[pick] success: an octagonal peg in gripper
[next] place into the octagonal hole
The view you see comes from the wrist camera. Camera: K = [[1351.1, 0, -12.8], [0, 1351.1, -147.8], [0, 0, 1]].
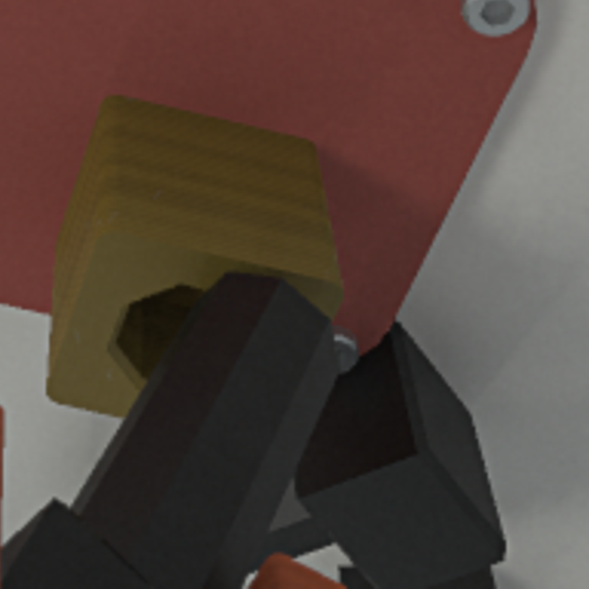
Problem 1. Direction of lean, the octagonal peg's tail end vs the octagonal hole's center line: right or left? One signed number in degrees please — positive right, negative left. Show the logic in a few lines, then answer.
Tip at (266, 334)
20 mm back along its center line: (179, 499)
If it were straight, that would be at (290, 539)
The difference has a component of 107.8 px left
At about 13.36 px/mm, that's 107.8 / 13.36 = 8.1 mm
Its tail end leans asin(8.1 / 20) = 24° that way, so its tip points right
Final answer: -24
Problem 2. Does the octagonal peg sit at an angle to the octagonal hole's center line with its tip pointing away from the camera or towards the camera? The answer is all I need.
Away
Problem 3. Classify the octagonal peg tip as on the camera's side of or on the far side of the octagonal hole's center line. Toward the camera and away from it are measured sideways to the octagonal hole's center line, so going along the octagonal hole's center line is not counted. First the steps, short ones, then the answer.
Tip at (266, 334), octagonal hole at (189, 345)
Gap along the axis ≈ 2.9 mm
Pushed straight in, it lands at (264, 308)
Its miss has a component of 34.4 px towards the camera
Scale that way ≈ 8.05 px/mm
Offset = 34.4 / 8.05 = 4.3 mm
Final answer: Camera's side
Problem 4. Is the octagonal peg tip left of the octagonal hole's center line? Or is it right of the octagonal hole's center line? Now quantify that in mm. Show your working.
Tip at (266, 334), octagonal hole at (189, 345)
Gap along the axis ≈ 2.9 mm
Pushed straight in, it lands at (264, 308)
Its miss has a component of 77.3 px right
Scale that way ≈ 11.09 px/mm
Offset = 77.3 / 11.09 = 7.0 mm
Final answer: 7.0 mm right
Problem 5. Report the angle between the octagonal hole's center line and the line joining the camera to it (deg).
47
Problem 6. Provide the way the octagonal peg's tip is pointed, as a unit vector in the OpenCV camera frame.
[0.50, -0.35, 0.79]
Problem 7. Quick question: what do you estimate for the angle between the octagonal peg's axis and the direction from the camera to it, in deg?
44
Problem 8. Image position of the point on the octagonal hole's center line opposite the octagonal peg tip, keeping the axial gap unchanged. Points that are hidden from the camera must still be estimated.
(190, 370)
